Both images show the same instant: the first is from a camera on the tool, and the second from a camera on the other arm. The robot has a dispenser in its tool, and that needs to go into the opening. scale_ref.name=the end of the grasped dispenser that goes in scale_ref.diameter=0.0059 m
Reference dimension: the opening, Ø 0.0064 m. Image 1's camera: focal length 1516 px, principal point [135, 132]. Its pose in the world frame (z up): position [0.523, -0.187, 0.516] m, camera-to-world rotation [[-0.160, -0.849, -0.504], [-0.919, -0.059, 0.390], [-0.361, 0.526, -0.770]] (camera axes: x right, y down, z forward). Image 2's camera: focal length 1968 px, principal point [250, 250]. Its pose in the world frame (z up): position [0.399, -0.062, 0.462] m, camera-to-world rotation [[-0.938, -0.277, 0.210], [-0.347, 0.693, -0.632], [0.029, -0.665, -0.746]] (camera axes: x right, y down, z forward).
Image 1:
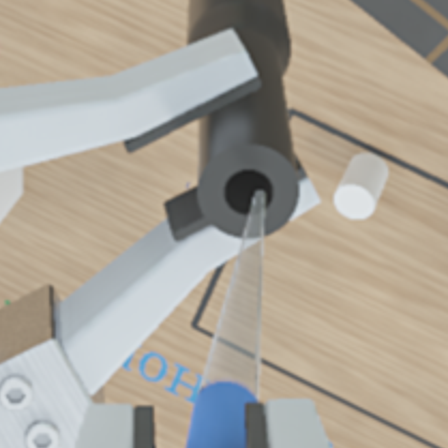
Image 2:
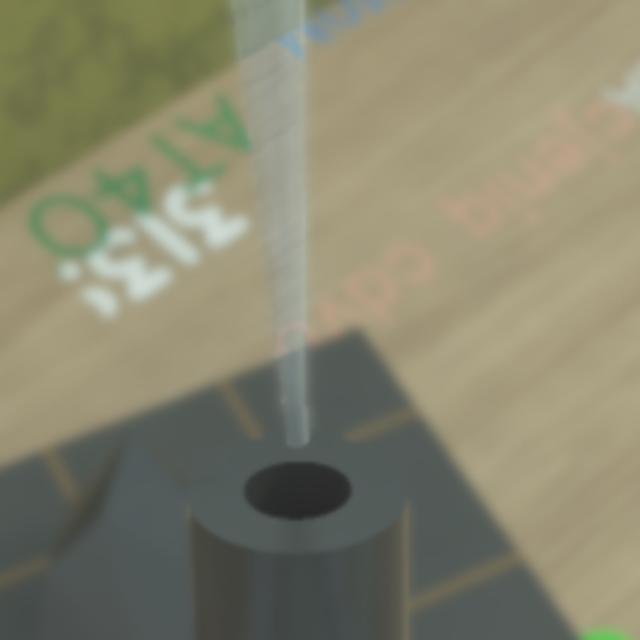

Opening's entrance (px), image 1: [248, 192]
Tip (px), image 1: [260, 195]
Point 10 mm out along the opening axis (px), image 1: [250, 223]
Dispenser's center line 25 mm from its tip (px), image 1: [246, 282]
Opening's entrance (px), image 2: [297, 489]
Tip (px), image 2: [296, 441]
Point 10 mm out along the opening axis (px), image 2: [293, 337]
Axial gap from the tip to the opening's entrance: 2 mm
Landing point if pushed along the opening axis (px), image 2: [297, 476]
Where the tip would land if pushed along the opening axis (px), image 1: [259, 187]
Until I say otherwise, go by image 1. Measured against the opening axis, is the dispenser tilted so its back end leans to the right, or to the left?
Left
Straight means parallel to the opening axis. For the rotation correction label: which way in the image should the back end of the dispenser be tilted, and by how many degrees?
Right, 5°
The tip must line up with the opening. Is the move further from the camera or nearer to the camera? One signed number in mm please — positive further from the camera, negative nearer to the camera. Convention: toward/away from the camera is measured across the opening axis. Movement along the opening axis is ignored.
1
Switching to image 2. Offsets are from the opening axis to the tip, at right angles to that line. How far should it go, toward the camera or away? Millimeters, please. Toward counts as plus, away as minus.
+1 mm
